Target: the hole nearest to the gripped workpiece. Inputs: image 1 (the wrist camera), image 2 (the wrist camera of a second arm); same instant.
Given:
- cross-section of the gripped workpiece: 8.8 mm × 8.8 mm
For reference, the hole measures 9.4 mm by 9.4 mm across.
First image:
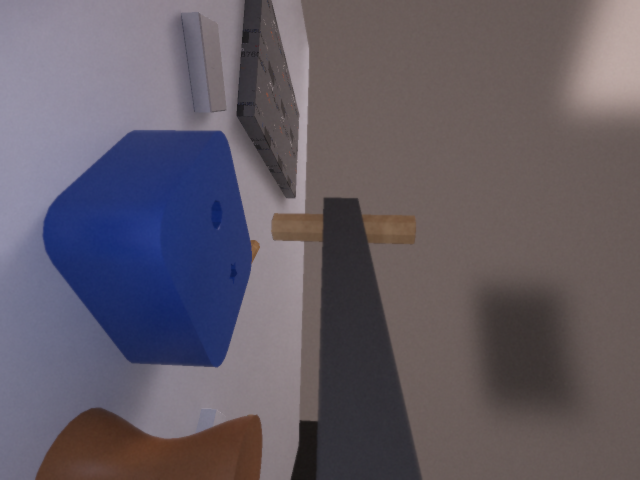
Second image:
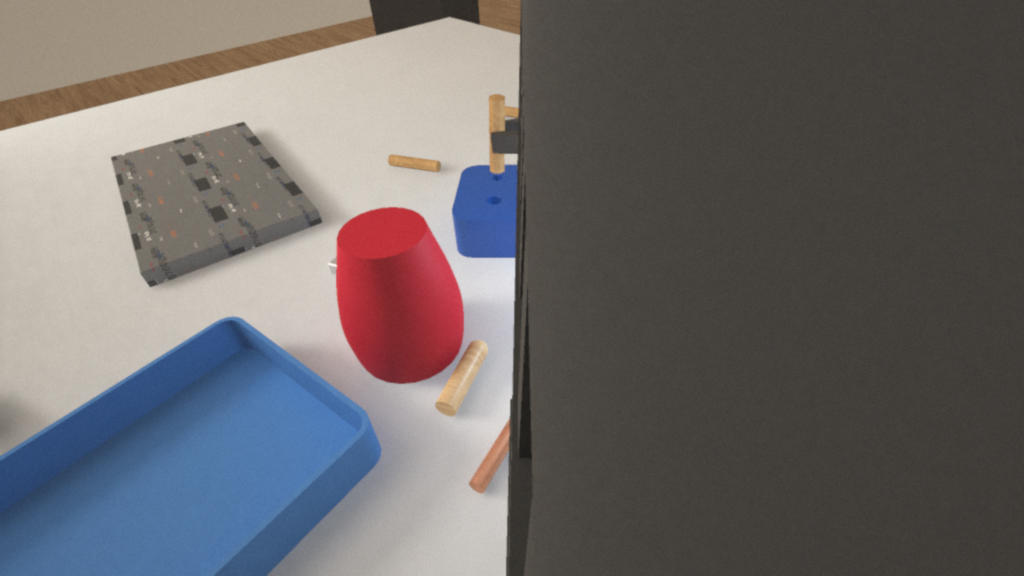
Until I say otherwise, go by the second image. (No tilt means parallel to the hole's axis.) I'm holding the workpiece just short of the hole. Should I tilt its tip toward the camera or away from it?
Toward the camera.

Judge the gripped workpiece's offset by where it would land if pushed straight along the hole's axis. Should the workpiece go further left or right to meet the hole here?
left

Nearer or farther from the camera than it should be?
farther

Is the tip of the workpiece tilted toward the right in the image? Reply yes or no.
no

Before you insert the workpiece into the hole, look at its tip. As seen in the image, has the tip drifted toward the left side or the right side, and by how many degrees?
The left side, 3 degrees

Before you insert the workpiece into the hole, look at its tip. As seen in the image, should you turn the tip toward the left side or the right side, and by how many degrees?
The right side, 3 degrees
